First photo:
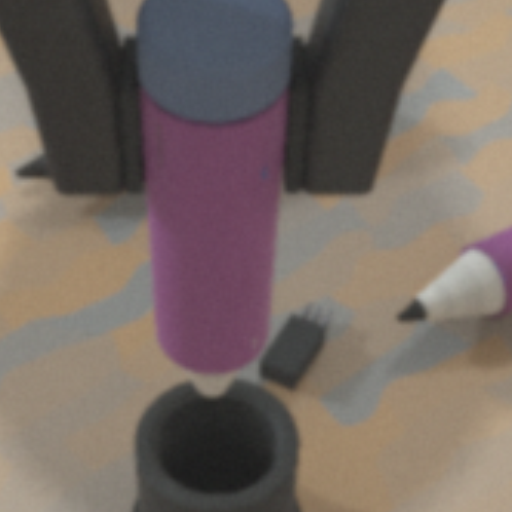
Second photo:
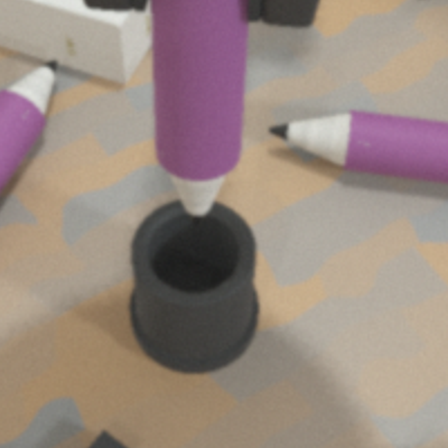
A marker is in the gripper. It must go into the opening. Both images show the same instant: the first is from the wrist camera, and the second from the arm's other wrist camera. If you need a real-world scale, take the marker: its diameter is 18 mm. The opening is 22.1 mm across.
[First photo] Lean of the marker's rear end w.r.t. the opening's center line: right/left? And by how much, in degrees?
0°
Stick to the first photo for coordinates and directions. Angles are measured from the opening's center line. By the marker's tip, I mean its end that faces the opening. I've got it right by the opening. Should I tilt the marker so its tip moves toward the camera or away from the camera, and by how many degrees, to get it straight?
Tip toward the camera, 7°
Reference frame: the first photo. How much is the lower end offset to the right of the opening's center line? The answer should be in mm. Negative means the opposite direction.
-0.9
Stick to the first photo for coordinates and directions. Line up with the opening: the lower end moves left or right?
right
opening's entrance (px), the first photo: x=217, y=439
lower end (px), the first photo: x=211, y=399
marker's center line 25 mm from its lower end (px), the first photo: x=212, y=319
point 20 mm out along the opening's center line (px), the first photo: x=217, y=370
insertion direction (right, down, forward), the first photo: [0.00, 0.64, 0.77]
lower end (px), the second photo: x=197, y=223
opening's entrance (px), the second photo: x=193, y=248
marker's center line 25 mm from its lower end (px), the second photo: x=198, y=143
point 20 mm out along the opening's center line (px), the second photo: x=193, y=199
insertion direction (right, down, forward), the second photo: [0.00, 0.64, 0.77]
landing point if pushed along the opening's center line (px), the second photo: x=197, y=250
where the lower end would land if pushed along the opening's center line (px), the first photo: x=211, y=438
